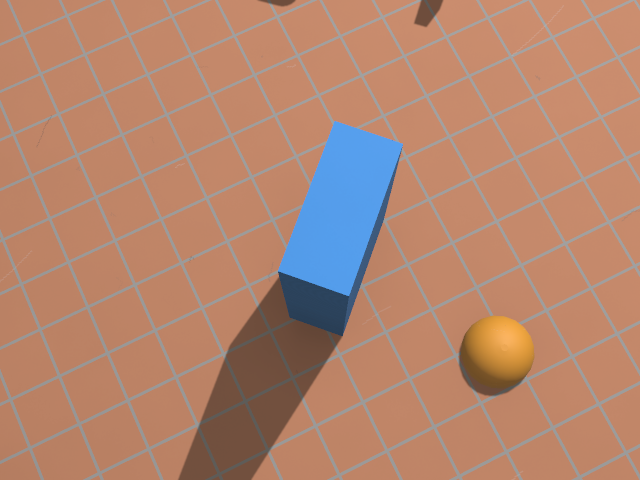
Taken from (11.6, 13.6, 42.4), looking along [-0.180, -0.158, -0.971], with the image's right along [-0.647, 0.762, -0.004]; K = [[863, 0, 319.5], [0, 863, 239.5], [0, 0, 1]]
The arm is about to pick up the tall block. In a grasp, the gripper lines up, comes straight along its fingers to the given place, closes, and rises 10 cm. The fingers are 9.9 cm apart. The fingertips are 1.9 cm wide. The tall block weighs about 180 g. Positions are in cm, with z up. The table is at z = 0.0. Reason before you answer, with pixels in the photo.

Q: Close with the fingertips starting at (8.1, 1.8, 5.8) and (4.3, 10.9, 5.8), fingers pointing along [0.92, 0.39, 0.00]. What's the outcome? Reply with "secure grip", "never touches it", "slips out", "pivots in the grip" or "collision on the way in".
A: Open fingertips: (169, 213) and (385, 278)
Their height above the table: 5.8 cm
Way in: clear.
The fingers overlap it by 4.2 cm from their tips.
Width at the pads: 3.3 cm
Once gripped, the pads press on it head-on.
Weight: about 180 g
Center of mass: (339, 241)
The pads can hold that.
Answer: secure grip
